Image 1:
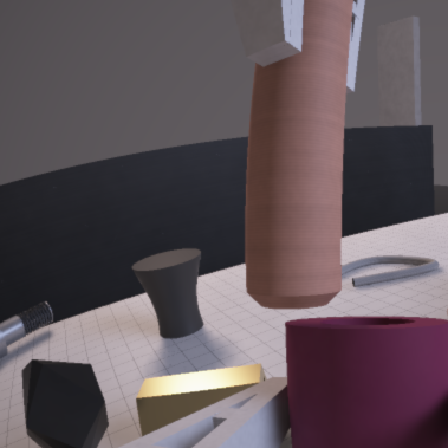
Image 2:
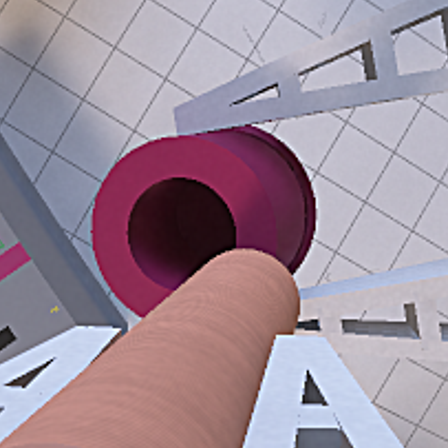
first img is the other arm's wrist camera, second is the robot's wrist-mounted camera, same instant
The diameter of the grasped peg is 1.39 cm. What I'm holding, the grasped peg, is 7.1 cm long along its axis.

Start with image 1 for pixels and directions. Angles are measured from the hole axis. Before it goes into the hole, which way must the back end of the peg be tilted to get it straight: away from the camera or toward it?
The back end must be tilted 5.9° away from the camera.

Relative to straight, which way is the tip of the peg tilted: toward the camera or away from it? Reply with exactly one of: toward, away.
away

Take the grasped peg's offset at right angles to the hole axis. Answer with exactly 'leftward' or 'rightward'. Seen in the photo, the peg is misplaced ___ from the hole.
leftward

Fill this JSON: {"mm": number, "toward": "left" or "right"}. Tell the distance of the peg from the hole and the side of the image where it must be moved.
{"mm": 11.1, "toward": "right"}

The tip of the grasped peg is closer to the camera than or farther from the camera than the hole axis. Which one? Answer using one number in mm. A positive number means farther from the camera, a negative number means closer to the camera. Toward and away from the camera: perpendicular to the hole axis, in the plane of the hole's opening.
-5.4

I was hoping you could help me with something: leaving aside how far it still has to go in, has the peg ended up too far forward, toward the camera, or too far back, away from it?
forward

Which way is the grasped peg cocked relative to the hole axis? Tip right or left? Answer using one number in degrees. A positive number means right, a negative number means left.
0.8

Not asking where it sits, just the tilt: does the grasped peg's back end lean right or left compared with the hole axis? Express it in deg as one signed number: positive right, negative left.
-0.8
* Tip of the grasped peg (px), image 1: (294, 304)
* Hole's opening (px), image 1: (367, 321)
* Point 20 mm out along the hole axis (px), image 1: (368, 195)
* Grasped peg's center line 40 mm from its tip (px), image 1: (304, 37)
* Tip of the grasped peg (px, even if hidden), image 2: (247, 300)
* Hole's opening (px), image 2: (180, 235)
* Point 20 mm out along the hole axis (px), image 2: (126, 261)
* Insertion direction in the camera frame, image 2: [0.10, -0.07, 0.99]
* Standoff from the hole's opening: 3.0 mm
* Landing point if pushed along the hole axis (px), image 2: (252, 295)
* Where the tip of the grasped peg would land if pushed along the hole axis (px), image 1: (294, 324)

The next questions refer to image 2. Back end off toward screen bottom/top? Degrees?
Toward screen top, 1.8°

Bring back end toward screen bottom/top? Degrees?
Toward screen bottom, 1.8°
